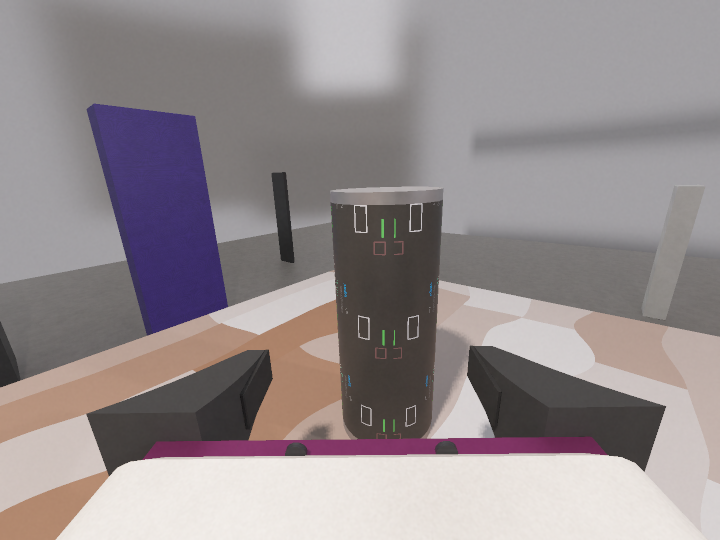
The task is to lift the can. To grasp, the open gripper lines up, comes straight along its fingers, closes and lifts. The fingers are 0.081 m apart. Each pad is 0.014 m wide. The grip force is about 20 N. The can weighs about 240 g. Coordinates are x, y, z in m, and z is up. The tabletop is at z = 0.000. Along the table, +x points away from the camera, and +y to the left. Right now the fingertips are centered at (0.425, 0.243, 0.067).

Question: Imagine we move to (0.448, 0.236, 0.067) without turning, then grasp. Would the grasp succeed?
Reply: No

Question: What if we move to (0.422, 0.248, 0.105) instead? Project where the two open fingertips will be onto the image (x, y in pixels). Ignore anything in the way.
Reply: (242, 278) and (464, 273)

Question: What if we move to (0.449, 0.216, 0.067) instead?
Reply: (339, 333) and (506, 330)
